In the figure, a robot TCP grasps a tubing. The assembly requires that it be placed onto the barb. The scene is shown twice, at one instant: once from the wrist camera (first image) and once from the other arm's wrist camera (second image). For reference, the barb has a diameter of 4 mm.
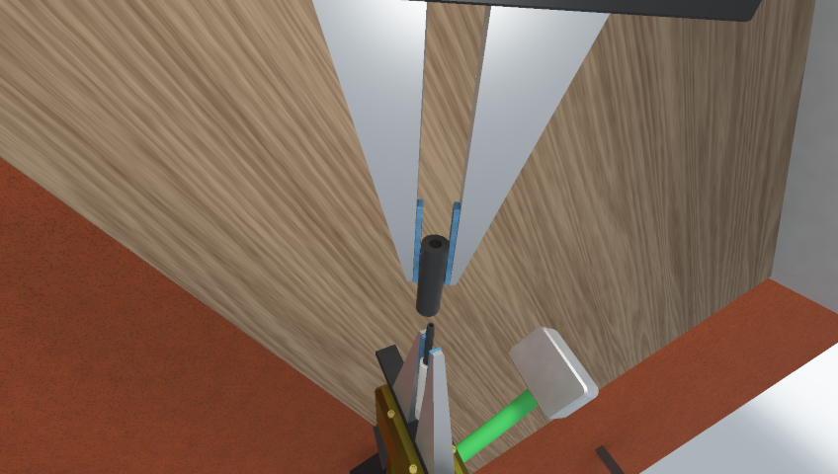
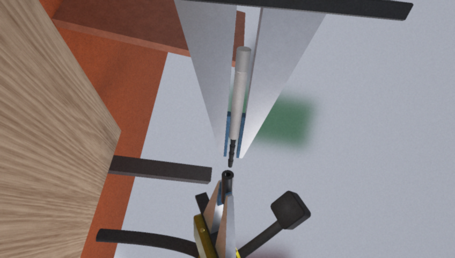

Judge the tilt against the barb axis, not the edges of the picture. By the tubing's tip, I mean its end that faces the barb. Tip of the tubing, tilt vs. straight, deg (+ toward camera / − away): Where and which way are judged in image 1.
-2°
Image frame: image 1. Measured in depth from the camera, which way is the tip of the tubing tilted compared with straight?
Away from the camera
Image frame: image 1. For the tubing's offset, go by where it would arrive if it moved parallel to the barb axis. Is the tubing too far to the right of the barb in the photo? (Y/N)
N
